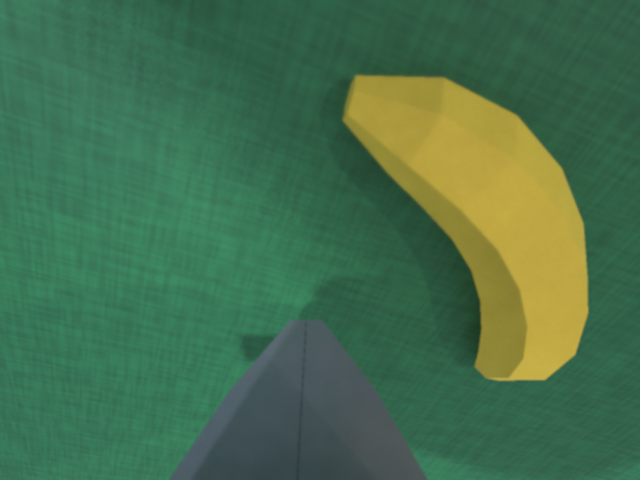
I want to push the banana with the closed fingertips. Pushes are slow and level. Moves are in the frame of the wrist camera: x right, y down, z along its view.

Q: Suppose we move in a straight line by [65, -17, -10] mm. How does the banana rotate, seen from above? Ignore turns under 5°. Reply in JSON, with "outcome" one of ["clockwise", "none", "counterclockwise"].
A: {"outcome": "counterclockwise"}

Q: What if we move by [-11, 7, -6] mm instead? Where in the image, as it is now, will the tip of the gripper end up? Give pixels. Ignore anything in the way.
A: [266, 355]
